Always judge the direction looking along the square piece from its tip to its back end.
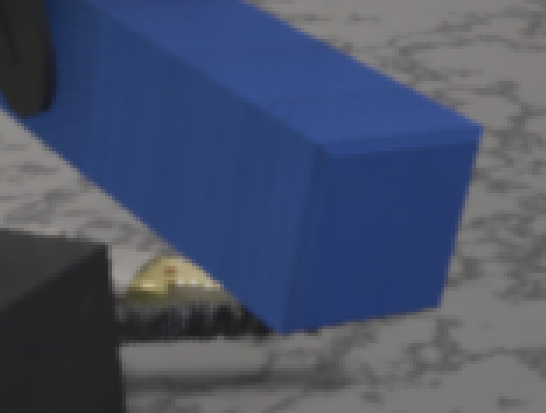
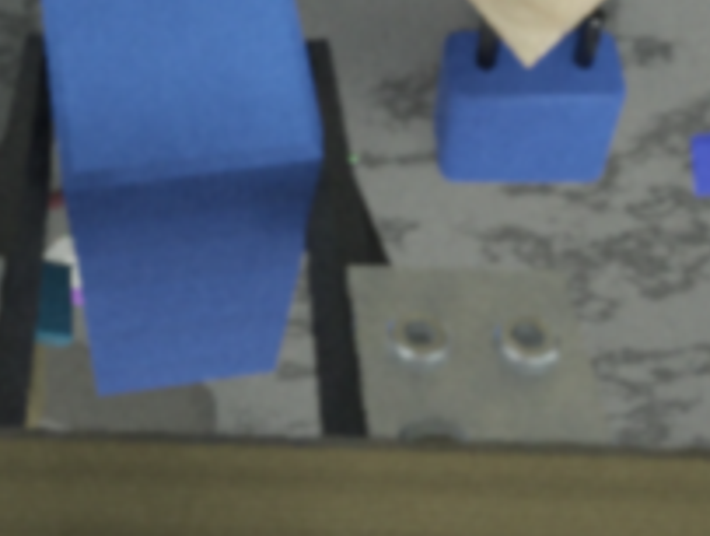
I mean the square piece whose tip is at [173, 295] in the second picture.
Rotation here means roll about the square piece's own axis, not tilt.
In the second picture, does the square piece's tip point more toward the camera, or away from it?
Away

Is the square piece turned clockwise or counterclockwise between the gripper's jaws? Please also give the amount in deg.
Clockwise, 9°
